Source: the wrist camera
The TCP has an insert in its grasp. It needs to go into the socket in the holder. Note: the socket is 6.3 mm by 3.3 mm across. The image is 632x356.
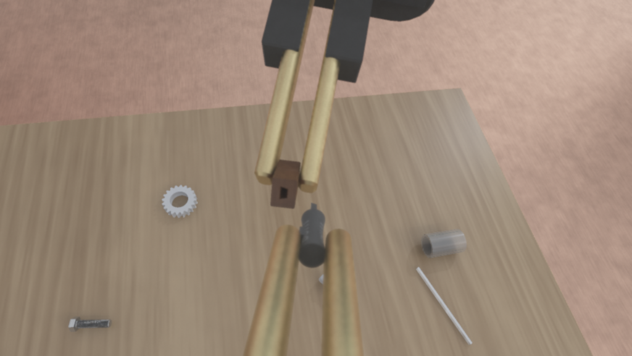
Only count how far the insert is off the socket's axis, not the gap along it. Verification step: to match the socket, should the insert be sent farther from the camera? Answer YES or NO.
NO

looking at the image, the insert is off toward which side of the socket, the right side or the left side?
the right side

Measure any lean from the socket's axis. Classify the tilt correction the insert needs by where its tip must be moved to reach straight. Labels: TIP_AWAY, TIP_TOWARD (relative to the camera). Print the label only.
TIP_AWAY
